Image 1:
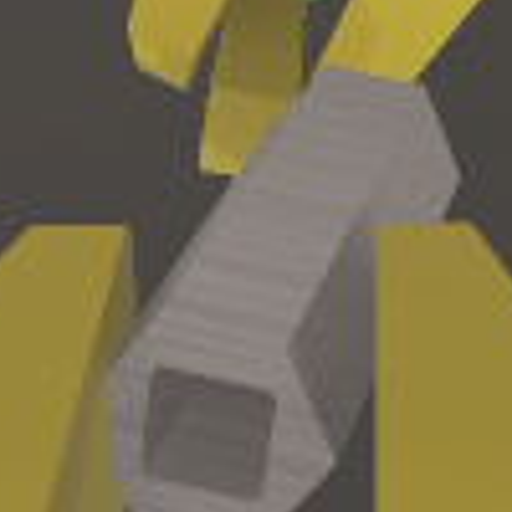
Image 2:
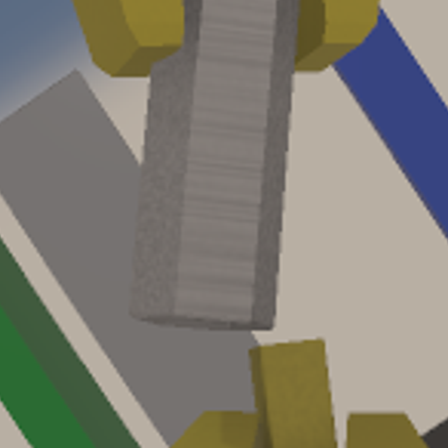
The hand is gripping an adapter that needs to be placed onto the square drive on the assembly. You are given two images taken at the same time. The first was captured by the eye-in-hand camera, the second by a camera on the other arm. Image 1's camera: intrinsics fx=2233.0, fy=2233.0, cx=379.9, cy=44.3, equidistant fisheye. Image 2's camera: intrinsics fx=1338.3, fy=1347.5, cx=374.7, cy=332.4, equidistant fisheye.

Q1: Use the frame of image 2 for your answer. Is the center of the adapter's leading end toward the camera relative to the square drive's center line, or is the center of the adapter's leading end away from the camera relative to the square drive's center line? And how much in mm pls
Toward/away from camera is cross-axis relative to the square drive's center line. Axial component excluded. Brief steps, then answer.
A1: Image 2: leading end at [201, 324], square drive at [285, 344]
Image 1: leading end at [362, 154], square drive at [248, 136]
Let g be the gap along the axis, d the offset away from image 2's camera, and s the offset to the right in image 2
s ≈ -7.7 mm
In image 2 it looks 2.8 mm out along the axis: 1.0 g - 0.04 d = 2.8
In image 1 it looks 0.2 mm out along the axis: 0.39 g + 0.9 d - 0.19 s = 0.2
Solving: g = 2.7 mm, d = -2.6 mm
Answer: Toward, 2.6 mm

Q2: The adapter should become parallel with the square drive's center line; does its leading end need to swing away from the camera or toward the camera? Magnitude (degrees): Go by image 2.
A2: Away, 1°

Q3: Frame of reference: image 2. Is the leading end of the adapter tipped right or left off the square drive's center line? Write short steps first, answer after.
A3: Leading end at [201, 324]
30 mm back along its center line: [228, 16]
If it were straight, that would be at [168, 15]
The difference has a component of 59.1 px right
At about 10.26 px/mm, that's 59.1 / 10.26 = 5.8 mm
Its tail end leans asin(5.8 / 30) = 11° that way, so its leading end points left
Answer: Left
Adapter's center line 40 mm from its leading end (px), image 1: [217, 416]
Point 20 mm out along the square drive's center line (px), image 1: [231, 260]
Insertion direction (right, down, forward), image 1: [0.00, -0.35, 0.94]
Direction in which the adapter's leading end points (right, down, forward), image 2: [-0.06, 0.99, -0.09]
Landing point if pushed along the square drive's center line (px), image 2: [205, 352]
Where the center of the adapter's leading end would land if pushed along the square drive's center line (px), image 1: [362, 139]

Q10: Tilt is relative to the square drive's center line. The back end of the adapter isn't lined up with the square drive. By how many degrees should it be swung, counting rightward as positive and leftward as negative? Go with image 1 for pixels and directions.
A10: +11°

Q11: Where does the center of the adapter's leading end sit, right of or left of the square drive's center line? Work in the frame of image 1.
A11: Right
